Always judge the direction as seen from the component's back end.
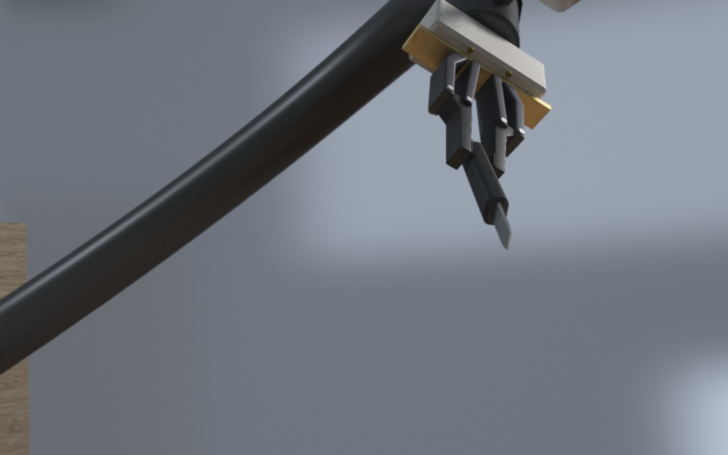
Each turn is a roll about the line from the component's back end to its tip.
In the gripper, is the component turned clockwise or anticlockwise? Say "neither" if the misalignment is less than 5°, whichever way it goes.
Clockwise
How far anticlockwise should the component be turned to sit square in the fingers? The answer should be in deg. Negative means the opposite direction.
27
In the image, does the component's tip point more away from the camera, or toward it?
Toward
